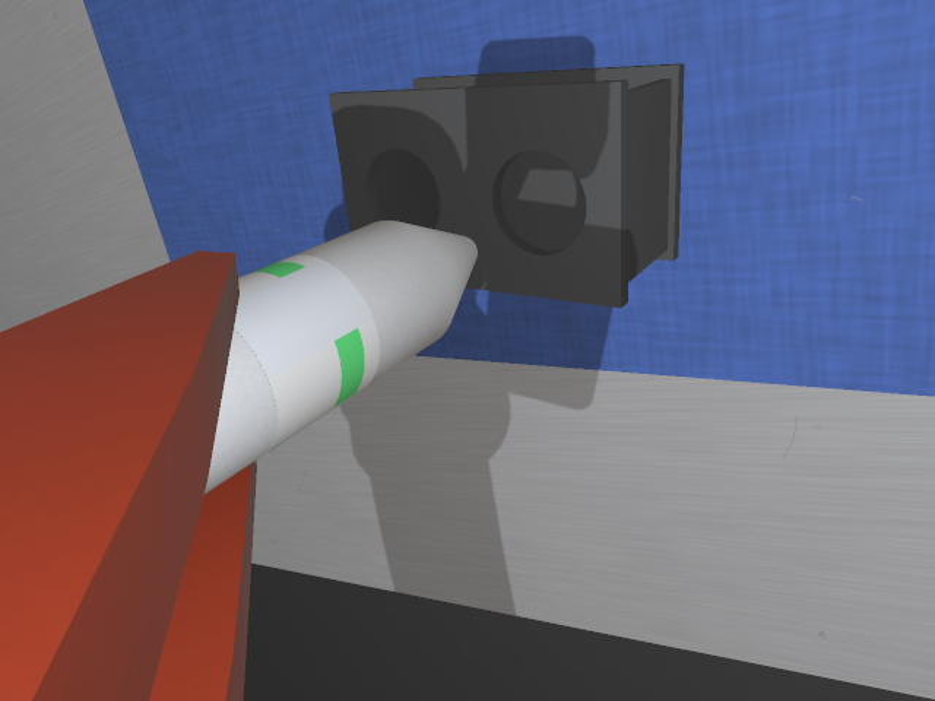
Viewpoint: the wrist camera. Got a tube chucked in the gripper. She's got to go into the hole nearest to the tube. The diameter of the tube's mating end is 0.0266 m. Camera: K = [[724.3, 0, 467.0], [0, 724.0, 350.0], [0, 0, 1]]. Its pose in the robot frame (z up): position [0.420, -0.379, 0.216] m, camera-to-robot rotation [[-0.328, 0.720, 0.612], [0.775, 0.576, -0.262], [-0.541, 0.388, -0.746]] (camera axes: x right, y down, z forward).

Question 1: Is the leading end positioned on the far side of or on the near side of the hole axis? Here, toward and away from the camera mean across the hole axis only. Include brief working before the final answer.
Leading end at (465, 250), hole at (537, 204)
Gap along the axis ≈ 39.8 mm
Pushed straight in, it lands at (546, 207)
Its miss has a component of 6.4 px to the near side
Scale that way ≈ 3.28 px/mm
Offset = 6.4 / 3.28 = 2.0 mm
So: Near side
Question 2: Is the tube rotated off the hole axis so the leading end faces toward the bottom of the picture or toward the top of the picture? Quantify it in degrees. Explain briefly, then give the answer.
Leading end at (465, 250)
50 mm back along its center line: (307, 334)
If it were straight, that would be at (308, 332)
The difference has a component of 1.0 px toward the bottom of the picture
At about 5.82 px/mm, that's 1.0 / 5.82 = 0.2 mm
Its back end leans asin(0.2 / 50) = 0° that way
So: 0°
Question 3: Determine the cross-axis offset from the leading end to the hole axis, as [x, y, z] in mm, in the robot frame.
[0.5, -2.7, 0.0]
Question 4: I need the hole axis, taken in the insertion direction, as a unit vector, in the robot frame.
[0.00, 0.00, -1.00]
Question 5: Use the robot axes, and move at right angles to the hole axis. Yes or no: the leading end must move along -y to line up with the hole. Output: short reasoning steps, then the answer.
Move toward the bottom of the picture ≈ -1.9 mm, along [0.56, 0.83, 0.00]
Move to the far side ≈ 1.9 mm, along [0.83, -0.56, 0.00]
y: -1.9 × 0.83 + 1.9 × -0.56 = -2.6 mm
So: Yes
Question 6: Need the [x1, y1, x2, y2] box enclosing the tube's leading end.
[452, 236, 477, 264]
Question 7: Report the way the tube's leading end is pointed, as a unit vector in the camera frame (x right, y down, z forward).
[0.54, -0.39, 0.74]
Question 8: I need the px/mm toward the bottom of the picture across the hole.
3.8
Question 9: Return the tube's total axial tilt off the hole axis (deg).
0°
